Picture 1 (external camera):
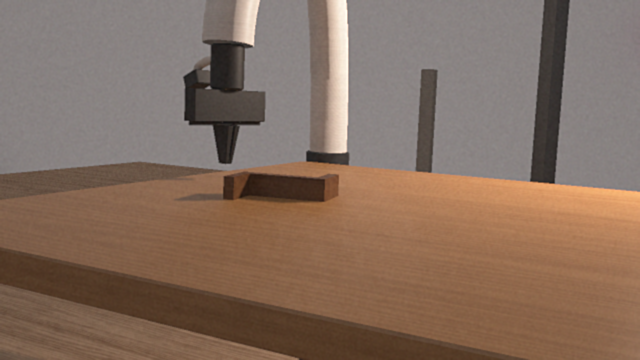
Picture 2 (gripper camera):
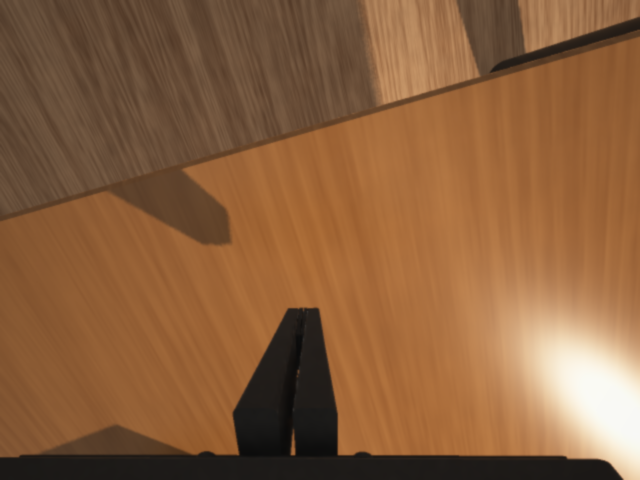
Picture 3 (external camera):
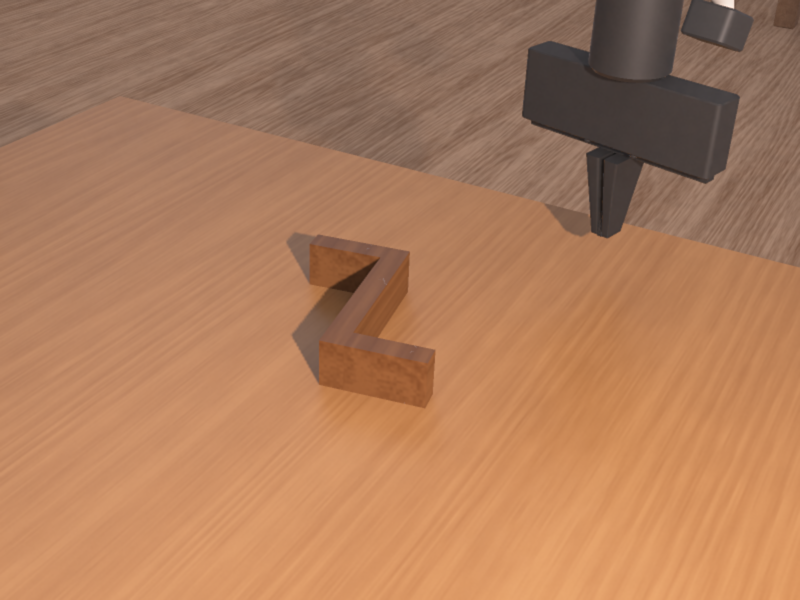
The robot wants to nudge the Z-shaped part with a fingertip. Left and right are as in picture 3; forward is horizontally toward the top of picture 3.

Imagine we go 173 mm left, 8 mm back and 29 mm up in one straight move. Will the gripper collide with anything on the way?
No.
